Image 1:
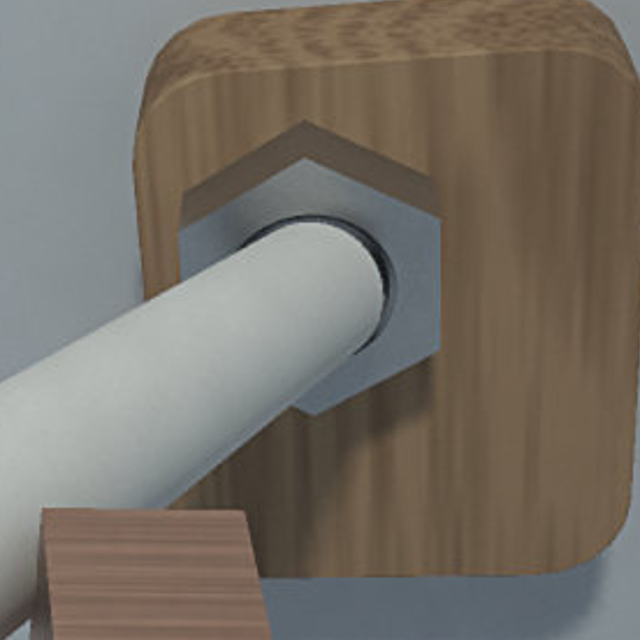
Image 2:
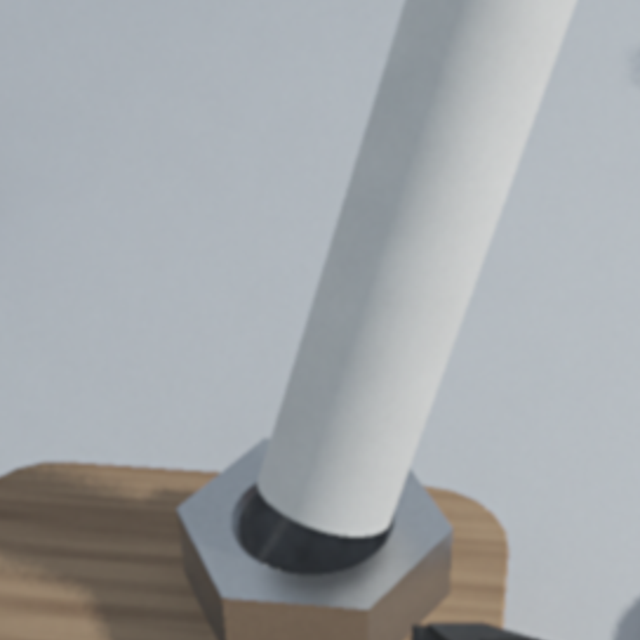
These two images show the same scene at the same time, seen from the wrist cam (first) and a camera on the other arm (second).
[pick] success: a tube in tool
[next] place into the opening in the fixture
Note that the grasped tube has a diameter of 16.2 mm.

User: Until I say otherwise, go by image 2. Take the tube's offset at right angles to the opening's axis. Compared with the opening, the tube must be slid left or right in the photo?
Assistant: Left
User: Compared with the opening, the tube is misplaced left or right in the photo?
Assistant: Right
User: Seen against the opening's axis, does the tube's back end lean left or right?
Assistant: Right
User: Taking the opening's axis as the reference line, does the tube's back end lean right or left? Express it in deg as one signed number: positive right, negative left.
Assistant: 18
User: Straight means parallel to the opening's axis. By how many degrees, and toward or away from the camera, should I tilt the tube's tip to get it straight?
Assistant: 14 degrees, away from the camera.
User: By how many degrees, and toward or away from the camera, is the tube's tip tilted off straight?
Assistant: 14 degrees, toward the camera.
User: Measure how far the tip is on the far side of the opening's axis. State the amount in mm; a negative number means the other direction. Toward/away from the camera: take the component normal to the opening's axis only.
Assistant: -0.5
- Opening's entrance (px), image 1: (309, 291)
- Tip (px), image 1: (311, 293)
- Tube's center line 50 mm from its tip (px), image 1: (146, 405)
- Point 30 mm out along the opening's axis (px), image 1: (310, 430)
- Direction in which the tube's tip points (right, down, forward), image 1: [0.48, -0.25, 0.84]
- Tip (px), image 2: (324, 499)
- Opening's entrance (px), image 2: (312, 518)
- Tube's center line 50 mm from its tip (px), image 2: (464, 75)
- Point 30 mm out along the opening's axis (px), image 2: (304, 306)
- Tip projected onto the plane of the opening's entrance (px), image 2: (324, 520)
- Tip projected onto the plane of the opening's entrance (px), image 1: (311, 280)
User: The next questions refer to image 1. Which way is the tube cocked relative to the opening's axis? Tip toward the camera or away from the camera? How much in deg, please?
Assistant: Away, 16°
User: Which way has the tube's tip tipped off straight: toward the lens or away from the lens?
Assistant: Away from the lens, by 16°.
